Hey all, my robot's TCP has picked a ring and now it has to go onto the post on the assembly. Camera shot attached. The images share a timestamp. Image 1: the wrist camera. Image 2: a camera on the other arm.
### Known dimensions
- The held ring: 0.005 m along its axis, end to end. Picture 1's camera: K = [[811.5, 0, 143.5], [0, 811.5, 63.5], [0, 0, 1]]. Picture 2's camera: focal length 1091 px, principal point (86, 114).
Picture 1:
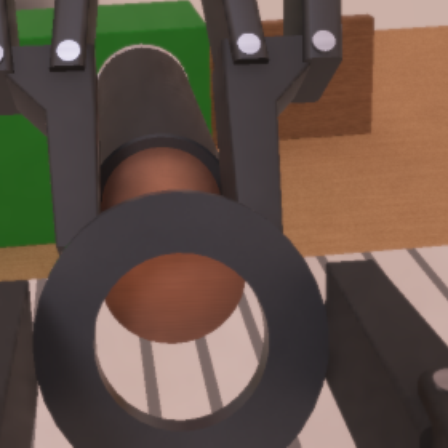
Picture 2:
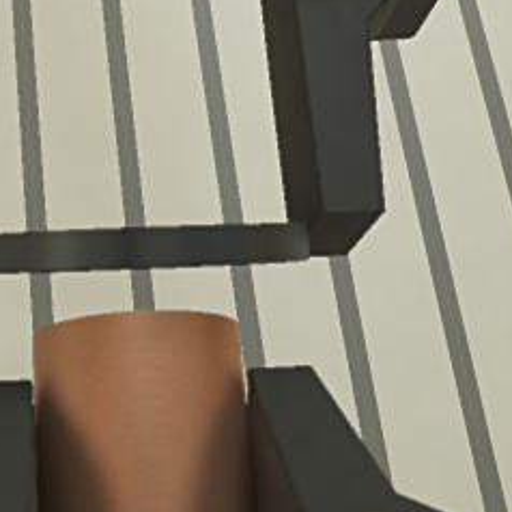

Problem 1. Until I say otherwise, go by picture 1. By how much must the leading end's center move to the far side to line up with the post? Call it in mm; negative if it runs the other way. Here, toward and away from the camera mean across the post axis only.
-5.1
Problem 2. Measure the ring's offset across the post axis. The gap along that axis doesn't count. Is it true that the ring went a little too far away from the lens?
Yes
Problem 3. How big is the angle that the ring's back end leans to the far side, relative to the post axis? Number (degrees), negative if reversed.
-15
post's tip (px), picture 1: (173, 277)
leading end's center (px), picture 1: (179, 333)
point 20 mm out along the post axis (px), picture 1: (183, 339)
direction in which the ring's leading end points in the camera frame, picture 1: [-0.02, 0.05, 1.00]
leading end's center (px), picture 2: (127, 267)
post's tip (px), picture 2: (135, 332)
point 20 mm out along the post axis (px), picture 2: (124, 180)
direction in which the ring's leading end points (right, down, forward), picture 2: [0.04, 0.99, -0.12]
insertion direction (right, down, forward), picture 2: [0.05, 0.92, -0.38]
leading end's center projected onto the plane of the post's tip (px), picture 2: (132, 340)
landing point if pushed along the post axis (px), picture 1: (174, 304)
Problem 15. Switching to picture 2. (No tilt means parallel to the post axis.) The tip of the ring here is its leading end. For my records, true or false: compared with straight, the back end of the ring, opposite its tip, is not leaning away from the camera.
True
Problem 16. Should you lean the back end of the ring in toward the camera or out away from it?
away
